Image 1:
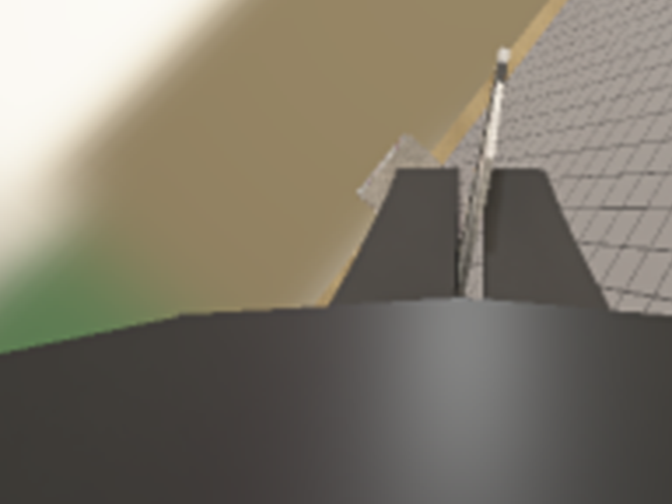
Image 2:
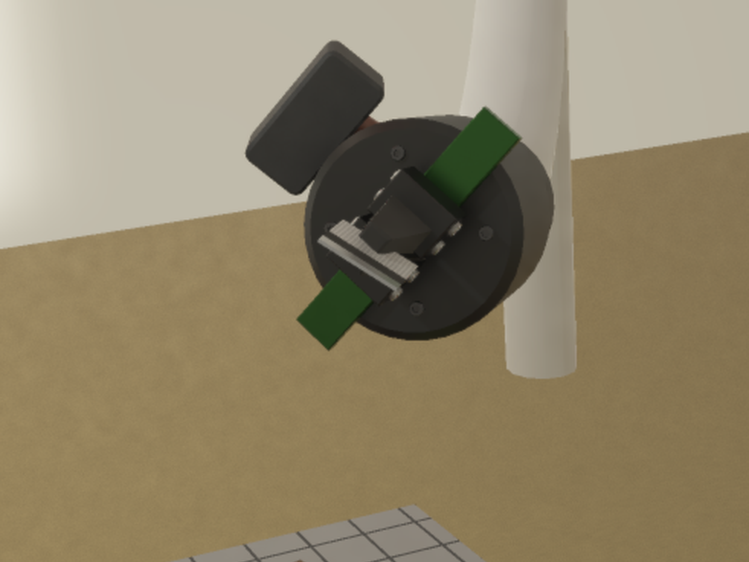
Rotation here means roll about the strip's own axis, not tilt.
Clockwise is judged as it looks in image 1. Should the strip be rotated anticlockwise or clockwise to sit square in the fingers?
anticlockwise
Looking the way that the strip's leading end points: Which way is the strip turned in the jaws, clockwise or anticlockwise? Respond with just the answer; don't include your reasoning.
clockwise
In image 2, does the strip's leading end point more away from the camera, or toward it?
toward
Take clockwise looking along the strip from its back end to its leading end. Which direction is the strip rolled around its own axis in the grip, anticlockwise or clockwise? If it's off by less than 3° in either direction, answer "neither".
clockwise
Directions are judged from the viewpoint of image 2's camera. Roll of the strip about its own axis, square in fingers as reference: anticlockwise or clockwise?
anticlockwise
